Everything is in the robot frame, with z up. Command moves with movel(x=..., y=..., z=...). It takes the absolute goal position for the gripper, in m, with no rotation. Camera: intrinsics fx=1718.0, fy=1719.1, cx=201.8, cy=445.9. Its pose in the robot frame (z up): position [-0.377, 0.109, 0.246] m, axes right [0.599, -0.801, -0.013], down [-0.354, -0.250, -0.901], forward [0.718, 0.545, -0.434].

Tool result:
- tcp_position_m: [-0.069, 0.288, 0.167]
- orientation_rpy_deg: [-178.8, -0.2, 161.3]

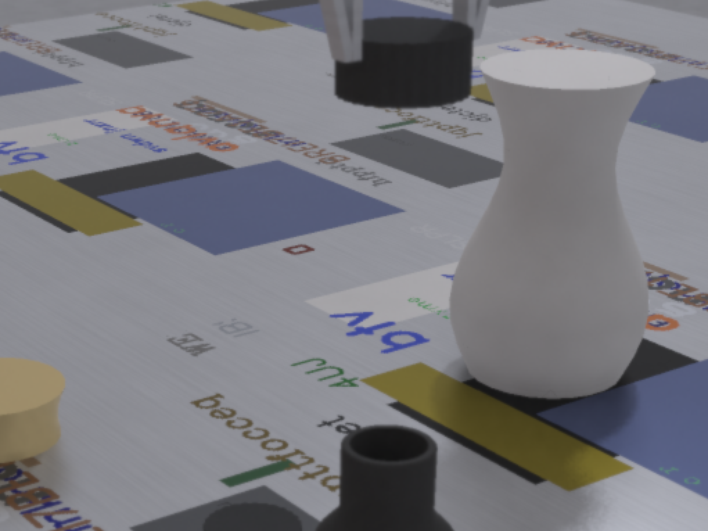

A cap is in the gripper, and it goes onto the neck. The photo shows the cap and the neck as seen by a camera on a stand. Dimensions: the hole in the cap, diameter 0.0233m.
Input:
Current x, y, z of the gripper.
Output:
[-0.069, 0.288, 0.167]
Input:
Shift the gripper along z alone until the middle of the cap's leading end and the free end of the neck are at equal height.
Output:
movel(x=-0.069, y=0.288, z=0.085)
